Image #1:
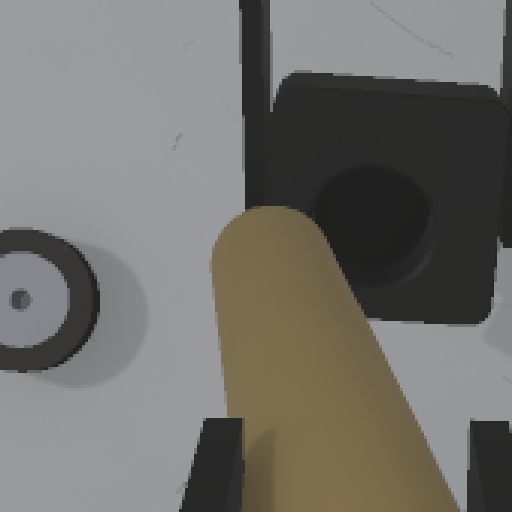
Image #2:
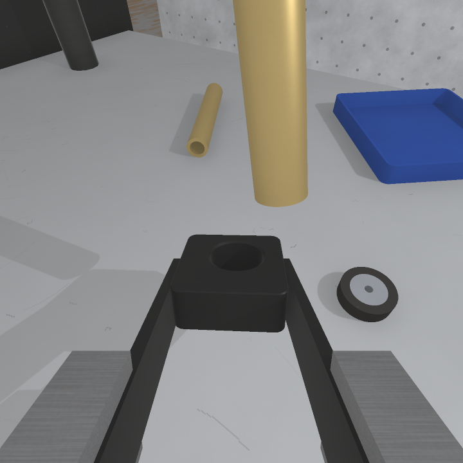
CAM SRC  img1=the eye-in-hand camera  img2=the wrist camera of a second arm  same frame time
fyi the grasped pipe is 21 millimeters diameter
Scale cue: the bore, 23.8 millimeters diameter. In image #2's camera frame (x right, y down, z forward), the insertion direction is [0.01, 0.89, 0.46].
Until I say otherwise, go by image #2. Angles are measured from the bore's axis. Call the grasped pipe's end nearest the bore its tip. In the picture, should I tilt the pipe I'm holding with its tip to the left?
Yes
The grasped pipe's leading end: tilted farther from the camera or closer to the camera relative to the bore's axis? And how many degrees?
Farther, 3°
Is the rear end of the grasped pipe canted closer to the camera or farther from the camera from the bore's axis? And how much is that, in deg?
Closer, 3°
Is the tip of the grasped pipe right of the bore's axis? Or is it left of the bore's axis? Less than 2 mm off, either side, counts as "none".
Right
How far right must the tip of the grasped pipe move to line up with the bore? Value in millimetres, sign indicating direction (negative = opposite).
-17.7
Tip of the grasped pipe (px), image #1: x=271, y=264
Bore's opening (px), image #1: x=372, y=229
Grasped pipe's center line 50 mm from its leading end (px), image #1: x=296, y=347
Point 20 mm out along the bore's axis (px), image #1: x=372, y=257
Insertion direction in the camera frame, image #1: [0.00, -0.29, 0.96]
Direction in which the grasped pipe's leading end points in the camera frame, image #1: [-0.13, -0.24, 0.96]
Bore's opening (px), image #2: x=236, y=254
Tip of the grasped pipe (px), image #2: x=280, y=195
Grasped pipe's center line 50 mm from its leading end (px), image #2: x=271, y=50
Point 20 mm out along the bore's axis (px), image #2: x=236, y=213
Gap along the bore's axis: 28.1 mm
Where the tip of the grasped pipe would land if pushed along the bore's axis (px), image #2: x=276, y=254
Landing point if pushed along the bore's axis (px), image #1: x=280, y=224
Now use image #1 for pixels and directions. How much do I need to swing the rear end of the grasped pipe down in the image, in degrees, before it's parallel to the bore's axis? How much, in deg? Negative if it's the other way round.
3
